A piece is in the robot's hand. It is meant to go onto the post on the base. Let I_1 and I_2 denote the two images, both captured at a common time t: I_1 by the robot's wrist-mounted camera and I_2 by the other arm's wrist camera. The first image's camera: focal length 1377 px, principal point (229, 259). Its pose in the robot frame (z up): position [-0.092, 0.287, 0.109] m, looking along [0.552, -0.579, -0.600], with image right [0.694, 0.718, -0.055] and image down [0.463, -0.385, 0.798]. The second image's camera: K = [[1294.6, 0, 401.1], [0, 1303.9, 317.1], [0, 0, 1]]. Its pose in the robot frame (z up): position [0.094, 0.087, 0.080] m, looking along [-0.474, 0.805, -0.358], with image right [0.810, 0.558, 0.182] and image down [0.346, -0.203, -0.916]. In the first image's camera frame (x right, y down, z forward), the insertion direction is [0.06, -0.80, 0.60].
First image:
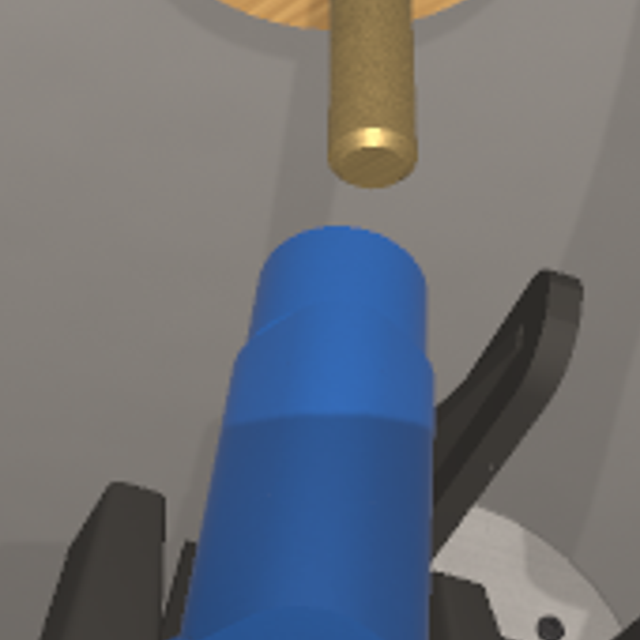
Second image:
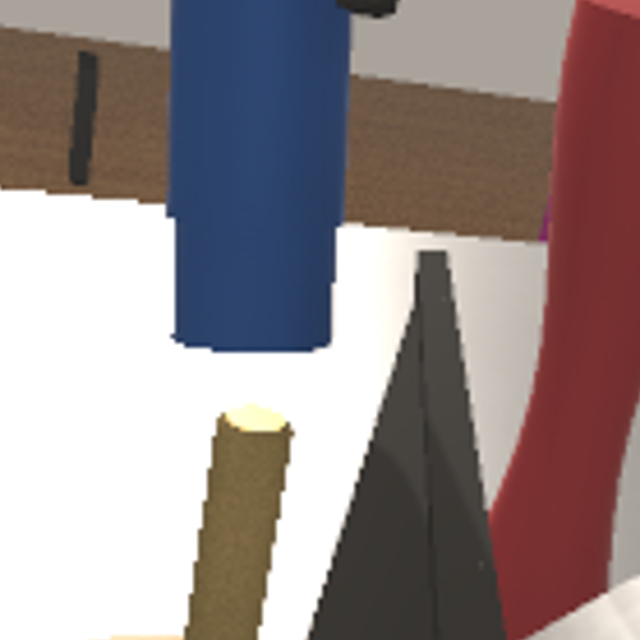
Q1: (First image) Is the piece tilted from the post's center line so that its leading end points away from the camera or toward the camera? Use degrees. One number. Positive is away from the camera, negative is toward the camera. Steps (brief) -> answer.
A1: If it were straight, the piece would be seen about 54° from end-on
It's seen about 39° from end-on
Its tail end leans 54 - 39 = 15° toward the camera, so its leading end points away from the camera
=> 15

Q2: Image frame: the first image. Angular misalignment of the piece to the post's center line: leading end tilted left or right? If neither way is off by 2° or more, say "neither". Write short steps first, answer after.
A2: Leading end at (342, 293)
30 mm back along its center line: (320, 484)
If it were straight, that would be at (340, 533)
The difference has a component of 18.3 px left
At about 10.07 px/mm, that's 18.3 / 10.07 = 1.8 mm
Its tail end leans asin(1.8 / 30) = 3° that way, so its leading end points right
=> right

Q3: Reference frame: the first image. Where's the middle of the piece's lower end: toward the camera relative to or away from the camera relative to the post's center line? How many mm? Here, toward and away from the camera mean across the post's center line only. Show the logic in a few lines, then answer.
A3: The first image: leading end at (342, 293), post at (372, 168)
The second image: leading end at (252, 342), post at (256, 417)
Let g be the gap along the axis, d the offset away from the first image's camera, and s the offset to the right in the first image
s ≈ -3.5 mm
In the first image it looks 14.3 mm out along the axis: 0.76 g + 0.65 d + 0.01 s = 14.3
In the second image it looks 8.9 mm out along the axis: 0.9 g - 0.43 d + 0.11 s = 8.9
Solving: g = 13.4 mm, d = 6.4 mm
=> 6.4 mm away

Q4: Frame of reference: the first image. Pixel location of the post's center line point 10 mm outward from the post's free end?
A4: (373, 235)

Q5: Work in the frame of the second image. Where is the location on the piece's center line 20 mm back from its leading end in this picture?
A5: (257, 176)

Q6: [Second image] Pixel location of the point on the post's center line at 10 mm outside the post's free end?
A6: (267, 347)

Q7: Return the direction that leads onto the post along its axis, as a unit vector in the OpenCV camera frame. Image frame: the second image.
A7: [-0.18, 0.92, 0.36]

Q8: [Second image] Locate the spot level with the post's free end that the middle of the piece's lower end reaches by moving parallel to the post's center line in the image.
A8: (237, 440)

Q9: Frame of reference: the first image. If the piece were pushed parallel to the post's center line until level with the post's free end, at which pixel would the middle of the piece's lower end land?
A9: (342, 203)

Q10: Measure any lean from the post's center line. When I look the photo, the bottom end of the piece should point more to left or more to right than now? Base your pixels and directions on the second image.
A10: left

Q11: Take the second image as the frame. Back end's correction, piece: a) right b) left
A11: a

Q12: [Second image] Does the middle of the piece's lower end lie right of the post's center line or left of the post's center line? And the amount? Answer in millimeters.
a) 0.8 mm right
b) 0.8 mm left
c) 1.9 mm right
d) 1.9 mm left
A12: d
